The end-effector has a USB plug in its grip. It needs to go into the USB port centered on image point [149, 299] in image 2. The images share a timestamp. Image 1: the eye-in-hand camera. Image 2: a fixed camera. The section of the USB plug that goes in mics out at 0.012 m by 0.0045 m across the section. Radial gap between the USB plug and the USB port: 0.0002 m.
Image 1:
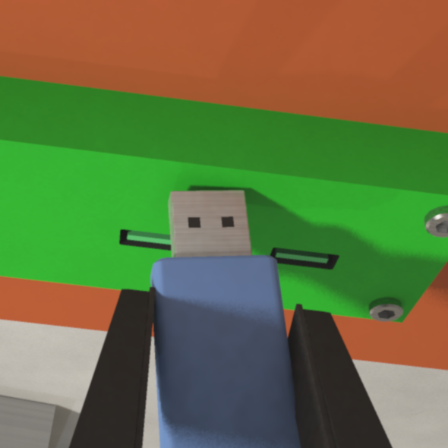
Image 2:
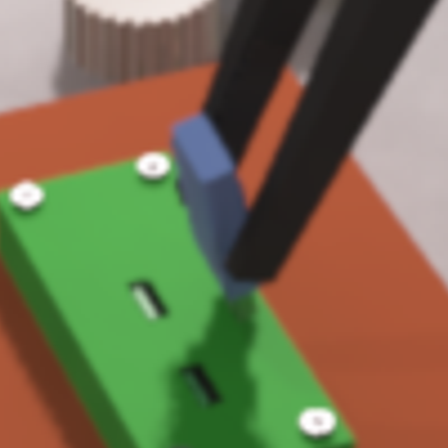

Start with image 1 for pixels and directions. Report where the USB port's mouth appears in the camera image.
[153, 240]
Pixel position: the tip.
[205, 195]
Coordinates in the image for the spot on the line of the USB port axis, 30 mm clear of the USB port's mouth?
[136, 397]
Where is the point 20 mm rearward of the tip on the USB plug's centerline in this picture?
[217, 315]
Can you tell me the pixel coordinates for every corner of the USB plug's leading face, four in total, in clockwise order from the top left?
[170, 190], [244, 189], [239, 201], [167, 202]
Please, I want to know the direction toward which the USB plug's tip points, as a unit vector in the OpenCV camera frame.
[-0.07, -0.91, 0.42]
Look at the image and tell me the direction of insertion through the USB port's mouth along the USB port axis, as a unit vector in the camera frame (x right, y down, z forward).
[0.07, -0.78, 0.63]
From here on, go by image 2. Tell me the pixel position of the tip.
[236, 297]
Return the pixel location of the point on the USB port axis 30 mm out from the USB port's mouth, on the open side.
[149, 181]
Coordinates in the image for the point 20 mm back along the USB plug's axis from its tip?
[222, 237]
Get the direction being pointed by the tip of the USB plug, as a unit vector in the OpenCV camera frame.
[0.18, 0.67, 0.72]
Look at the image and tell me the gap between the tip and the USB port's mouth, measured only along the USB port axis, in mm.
1.5 mm
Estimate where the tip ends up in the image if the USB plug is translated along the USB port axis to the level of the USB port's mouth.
[236, 303]
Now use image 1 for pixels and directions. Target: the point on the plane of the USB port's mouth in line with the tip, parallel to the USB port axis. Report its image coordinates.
[206, 188]
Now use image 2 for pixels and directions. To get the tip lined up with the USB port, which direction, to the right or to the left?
left
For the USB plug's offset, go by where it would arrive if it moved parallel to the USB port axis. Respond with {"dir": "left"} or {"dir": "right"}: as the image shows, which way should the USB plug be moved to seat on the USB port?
{"dir": "left"}
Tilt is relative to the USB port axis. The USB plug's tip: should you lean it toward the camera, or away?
toward
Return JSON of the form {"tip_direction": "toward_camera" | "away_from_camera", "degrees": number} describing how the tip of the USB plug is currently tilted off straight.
{"tip_direction": "away_from_camera", "degrees": 13.8}
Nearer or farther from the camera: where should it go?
farther
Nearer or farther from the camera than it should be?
nearer
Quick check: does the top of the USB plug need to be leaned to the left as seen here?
No.
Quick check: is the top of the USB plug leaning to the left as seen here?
Yes.
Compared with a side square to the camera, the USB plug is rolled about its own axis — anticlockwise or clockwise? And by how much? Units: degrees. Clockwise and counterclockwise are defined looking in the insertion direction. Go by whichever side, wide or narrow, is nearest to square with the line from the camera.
Hard to tell from this view: somewhere between 8.0 degrees anticlockwise and 36.0 degrees anticlockwise. A closer look or another angle would help.
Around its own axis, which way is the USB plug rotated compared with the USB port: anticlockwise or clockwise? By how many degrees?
anticlockwise, 0.2 degrees
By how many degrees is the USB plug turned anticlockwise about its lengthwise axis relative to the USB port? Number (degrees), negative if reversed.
0.2
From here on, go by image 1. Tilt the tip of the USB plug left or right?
Right
